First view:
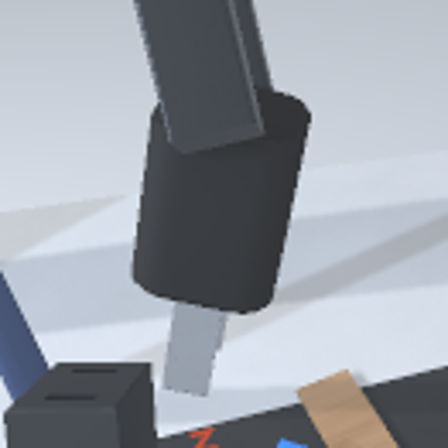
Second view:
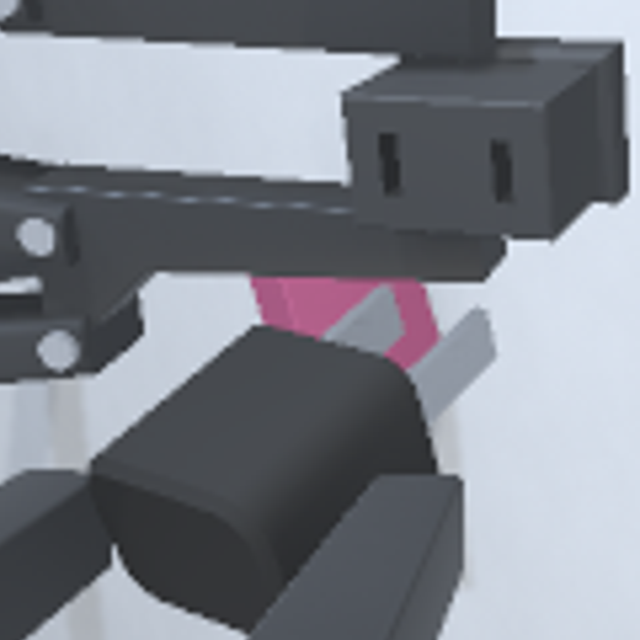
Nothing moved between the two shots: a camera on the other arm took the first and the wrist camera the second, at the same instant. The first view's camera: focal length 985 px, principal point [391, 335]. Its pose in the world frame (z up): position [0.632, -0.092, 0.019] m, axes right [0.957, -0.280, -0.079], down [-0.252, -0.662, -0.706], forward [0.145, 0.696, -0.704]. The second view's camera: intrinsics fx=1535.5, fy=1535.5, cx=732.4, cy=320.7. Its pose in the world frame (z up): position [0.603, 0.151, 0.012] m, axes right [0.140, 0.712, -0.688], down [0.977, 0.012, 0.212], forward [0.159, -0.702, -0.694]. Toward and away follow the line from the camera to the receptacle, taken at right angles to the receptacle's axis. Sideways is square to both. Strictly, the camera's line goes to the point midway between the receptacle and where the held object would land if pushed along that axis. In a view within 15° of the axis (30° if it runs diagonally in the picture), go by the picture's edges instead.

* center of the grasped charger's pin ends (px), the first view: [192, 367]
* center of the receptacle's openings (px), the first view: [83, 383]
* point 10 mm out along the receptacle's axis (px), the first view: [76, 316]
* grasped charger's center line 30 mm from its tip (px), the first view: [225, 174]
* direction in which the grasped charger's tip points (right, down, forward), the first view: [-0.24, 0.85, 0.48]
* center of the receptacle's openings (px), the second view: [445, 168]
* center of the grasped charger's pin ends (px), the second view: [440, 318]
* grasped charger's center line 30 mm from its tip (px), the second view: [253, 494]
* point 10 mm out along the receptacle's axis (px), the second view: [405, 198]
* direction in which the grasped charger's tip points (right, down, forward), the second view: [0.46, -0.56, 0.69]
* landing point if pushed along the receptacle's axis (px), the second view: [450, 309]
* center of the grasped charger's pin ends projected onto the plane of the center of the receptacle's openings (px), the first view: [193, 384]
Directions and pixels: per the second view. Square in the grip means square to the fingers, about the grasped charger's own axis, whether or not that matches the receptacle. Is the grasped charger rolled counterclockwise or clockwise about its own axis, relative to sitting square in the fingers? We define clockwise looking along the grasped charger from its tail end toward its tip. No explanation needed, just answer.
counterclockwise
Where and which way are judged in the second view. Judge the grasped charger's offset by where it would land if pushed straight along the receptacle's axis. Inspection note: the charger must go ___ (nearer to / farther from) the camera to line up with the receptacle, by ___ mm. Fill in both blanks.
Nearer to, 11.1 mm
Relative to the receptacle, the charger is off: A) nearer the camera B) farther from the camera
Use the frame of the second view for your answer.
B
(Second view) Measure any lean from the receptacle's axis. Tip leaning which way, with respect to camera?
Toward the camera.
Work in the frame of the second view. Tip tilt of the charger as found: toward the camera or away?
As found, the tip is tilted 20° toward the camera.
